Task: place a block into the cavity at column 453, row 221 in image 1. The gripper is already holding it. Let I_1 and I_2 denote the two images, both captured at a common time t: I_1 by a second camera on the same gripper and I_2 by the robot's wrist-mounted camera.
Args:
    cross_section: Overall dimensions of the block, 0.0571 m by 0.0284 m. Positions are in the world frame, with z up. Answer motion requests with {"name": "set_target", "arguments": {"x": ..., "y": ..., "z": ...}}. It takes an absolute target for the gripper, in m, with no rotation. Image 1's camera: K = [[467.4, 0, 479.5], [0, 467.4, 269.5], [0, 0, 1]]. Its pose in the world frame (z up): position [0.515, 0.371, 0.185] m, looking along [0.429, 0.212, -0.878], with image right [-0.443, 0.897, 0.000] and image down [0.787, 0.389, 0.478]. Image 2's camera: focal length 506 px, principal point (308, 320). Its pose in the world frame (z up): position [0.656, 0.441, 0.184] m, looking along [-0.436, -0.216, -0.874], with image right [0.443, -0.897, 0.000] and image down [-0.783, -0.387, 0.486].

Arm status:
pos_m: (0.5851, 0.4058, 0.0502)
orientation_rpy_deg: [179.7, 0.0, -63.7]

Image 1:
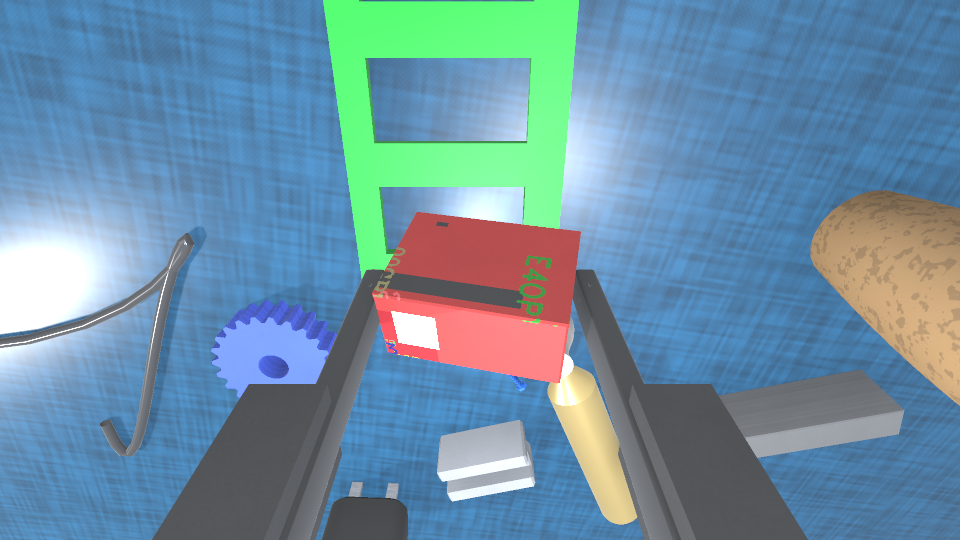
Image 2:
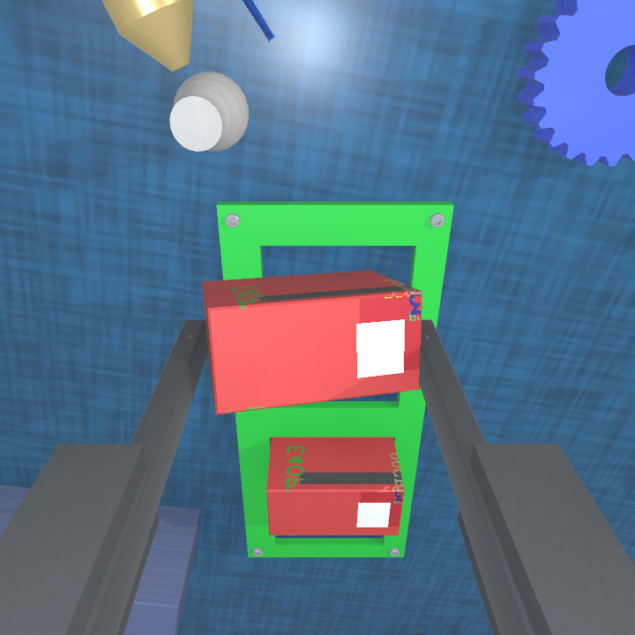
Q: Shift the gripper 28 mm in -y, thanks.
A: {"name": "set_target", "arguments": {"x": 0.5851, "y": 0.3778, "z": 0.0502}}
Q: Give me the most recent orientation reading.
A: [179.7, 0.0, -63.7]
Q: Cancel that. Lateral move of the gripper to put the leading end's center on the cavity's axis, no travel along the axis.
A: {"name": "set_target", "arguments": {"x": 0.5928, "y": 0.3904, "z": 0.0502}}
